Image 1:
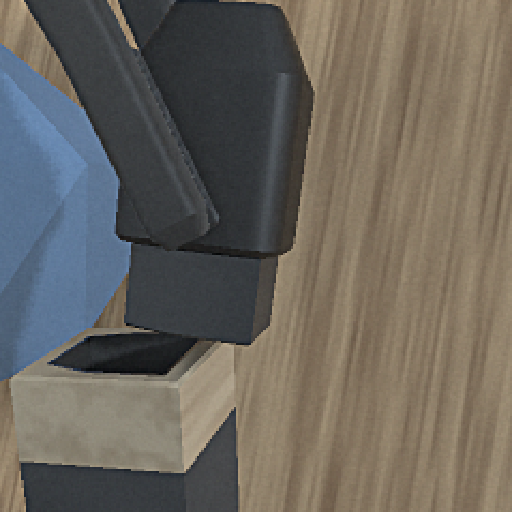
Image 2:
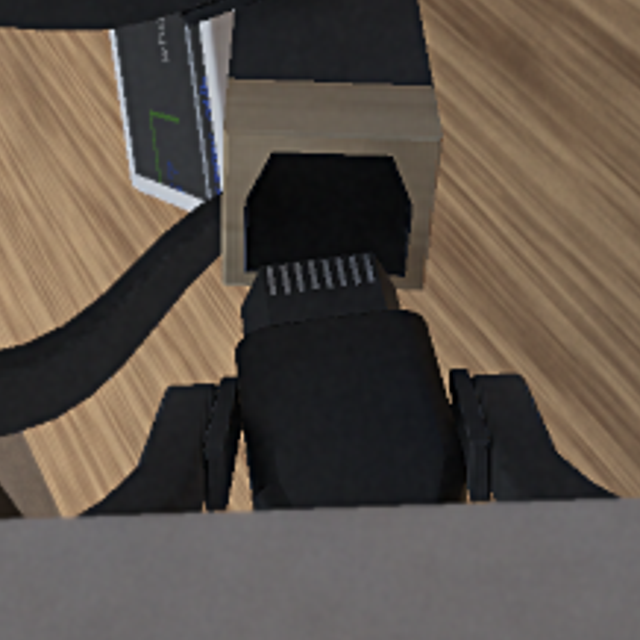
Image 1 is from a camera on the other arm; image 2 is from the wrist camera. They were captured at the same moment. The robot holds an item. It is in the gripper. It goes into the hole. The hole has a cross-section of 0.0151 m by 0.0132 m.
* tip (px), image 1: (198, 327)
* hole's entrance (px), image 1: (127, 351)
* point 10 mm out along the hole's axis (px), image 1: (119, 258)
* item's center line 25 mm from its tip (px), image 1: (227, 68)
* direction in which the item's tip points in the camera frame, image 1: [-0.10, 0.96, 0.25]
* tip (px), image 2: (318, 304)
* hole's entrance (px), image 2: (328, 215)
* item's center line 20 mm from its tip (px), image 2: (354, 483)
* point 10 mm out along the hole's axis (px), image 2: (330, 284)
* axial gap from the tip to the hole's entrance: 3 mm
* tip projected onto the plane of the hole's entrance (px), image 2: (317, 284)
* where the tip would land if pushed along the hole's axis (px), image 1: (199, 355)
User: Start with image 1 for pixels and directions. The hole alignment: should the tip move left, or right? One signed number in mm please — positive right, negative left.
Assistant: -8
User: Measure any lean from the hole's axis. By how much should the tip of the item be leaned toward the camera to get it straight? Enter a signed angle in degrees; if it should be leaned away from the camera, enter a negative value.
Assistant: -5°
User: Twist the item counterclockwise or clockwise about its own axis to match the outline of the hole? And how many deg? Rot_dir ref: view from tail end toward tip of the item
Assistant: clockwise, 5 degrees
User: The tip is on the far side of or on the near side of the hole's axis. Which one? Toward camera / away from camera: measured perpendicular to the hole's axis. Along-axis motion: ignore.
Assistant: near side
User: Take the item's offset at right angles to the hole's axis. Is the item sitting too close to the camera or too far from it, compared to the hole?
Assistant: Too close
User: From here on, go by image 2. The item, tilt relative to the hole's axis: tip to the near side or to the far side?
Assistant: near side
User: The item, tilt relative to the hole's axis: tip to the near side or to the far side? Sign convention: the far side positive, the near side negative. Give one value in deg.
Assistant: -8
